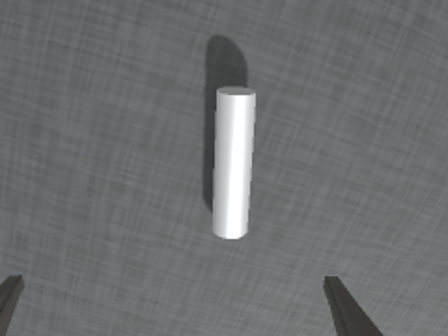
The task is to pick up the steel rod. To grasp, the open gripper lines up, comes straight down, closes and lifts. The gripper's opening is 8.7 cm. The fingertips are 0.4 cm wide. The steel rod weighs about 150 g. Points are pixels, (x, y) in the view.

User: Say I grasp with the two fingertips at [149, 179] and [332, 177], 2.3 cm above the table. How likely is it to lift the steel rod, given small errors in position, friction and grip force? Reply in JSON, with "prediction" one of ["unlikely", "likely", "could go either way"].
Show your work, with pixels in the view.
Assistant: Way in: clear.
Between the pads: nothing. They close 0.4 cm short of it.
Answer: {"prediction": "unlikely"}
